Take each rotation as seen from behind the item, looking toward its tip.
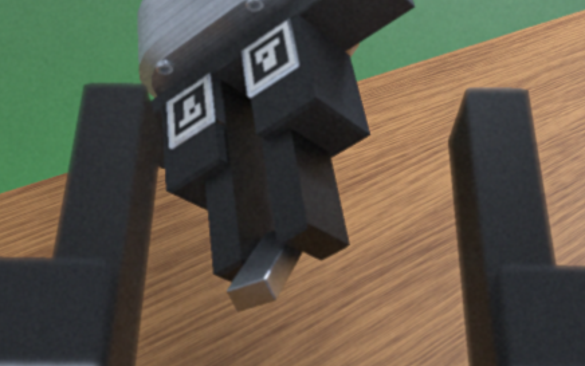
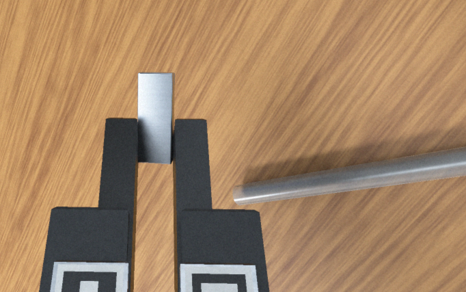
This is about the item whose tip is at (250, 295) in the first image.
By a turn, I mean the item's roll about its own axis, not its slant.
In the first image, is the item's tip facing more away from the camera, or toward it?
Toward
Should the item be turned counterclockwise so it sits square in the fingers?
No
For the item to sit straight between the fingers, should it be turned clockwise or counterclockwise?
Clockwise
